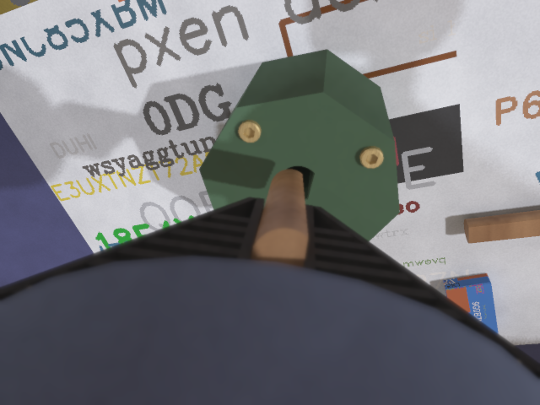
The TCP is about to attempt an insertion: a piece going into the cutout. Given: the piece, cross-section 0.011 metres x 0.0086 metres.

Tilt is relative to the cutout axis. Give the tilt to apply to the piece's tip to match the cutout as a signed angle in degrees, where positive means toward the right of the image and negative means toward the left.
+1.9°
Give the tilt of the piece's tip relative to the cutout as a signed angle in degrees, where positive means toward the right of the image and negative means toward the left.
-1.9°
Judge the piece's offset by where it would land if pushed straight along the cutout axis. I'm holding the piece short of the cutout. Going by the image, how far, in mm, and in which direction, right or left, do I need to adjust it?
2.4 mm, right
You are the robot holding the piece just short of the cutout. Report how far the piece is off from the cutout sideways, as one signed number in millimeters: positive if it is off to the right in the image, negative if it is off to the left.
-2.4 mm
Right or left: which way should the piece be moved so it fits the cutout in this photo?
right
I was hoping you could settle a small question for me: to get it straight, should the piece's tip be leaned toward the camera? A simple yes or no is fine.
Yes
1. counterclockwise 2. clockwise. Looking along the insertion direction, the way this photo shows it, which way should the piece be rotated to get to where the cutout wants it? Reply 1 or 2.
2
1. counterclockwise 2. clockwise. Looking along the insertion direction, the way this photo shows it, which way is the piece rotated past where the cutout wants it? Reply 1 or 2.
1
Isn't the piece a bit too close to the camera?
Yes
